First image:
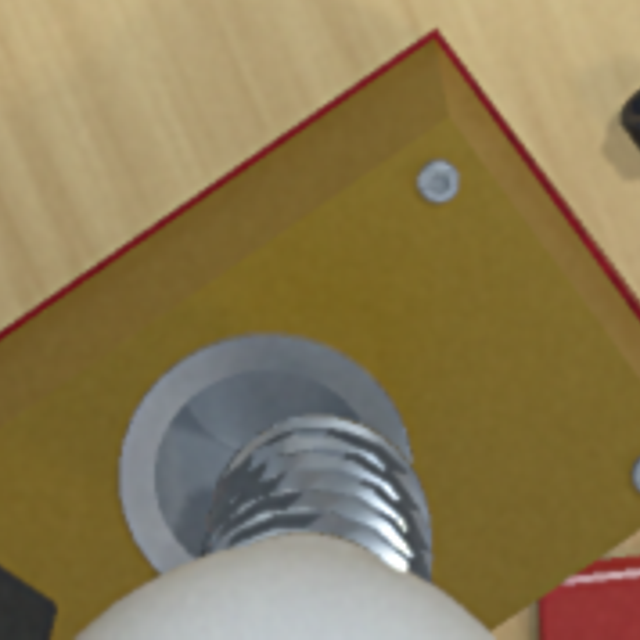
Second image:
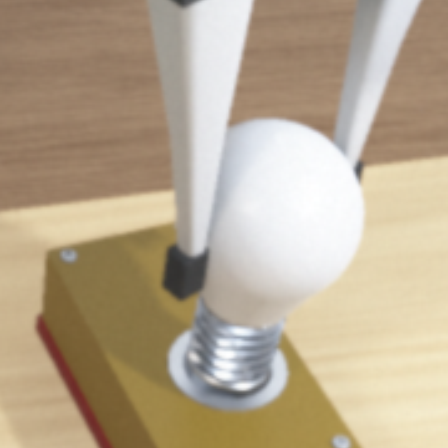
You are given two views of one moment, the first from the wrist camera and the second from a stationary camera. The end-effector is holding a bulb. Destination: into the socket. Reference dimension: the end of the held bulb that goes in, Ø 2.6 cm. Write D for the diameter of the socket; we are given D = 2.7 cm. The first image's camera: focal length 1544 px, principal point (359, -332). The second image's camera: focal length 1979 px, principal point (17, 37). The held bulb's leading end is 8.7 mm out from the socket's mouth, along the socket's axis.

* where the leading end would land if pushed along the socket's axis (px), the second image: (224, 381)
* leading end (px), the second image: (227, 360)

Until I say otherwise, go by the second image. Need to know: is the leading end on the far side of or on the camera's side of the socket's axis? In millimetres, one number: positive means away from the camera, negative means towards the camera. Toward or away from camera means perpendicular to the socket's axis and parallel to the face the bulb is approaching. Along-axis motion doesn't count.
-6.7

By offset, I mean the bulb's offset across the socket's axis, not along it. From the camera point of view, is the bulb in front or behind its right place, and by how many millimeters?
In front, 6.7 mm
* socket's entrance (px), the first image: (266, 477)

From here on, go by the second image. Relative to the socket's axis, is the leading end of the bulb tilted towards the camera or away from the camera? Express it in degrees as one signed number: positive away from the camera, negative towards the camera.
-2

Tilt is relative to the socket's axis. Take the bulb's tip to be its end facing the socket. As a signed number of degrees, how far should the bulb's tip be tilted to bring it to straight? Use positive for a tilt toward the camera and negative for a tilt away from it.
-2°
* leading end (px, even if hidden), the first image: (321, 520)
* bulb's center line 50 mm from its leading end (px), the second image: (262, 232)

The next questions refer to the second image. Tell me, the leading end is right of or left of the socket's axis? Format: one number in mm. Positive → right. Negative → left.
-0.2
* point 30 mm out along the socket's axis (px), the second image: (238, 292)
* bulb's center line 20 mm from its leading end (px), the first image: (310, 628)
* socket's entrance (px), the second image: (227, 365)
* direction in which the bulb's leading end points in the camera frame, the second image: [-0.14, 0.81, 0.57]
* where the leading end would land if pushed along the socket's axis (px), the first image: (321, 474)

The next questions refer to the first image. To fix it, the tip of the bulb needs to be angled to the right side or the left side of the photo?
It needs to be angled to the left side.

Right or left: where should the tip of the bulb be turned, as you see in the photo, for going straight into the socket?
left

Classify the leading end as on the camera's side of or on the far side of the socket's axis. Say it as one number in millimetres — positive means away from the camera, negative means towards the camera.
-0.6
